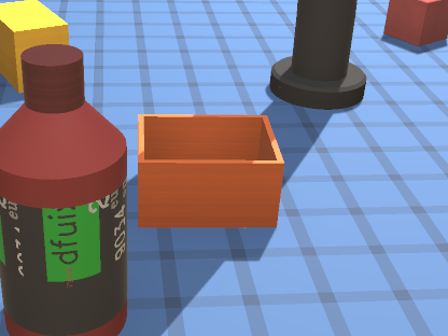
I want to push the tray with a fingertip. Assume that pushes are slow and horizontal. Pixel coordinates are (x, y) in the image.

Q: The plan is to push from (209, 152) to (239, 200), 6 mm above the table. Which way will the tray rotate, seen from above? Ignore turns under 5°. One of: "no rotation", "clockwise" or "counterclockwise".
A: clockwise
